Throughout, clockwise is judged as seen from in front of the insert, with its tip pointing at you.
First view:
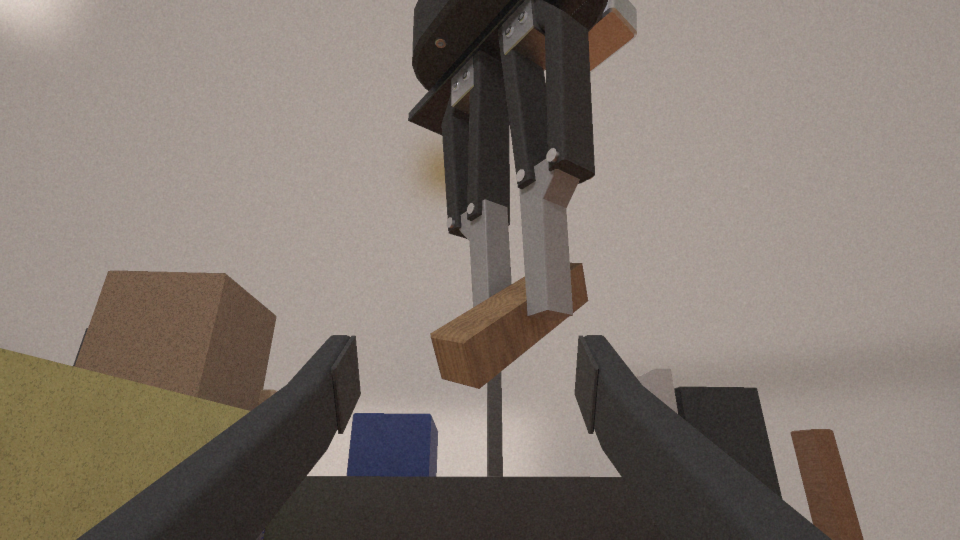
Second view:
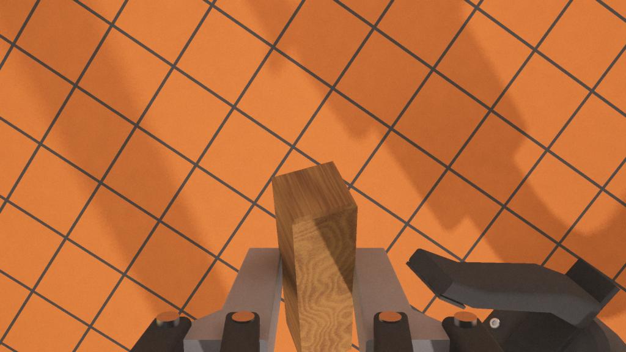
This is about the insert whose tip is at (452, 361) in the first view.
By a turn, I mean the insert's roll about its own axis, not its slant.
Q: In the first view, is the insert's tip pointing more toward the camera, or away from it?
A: toward
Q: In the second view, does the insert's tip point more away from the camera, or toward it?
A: away
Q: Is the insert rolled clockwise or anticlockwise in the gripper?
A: clockwise
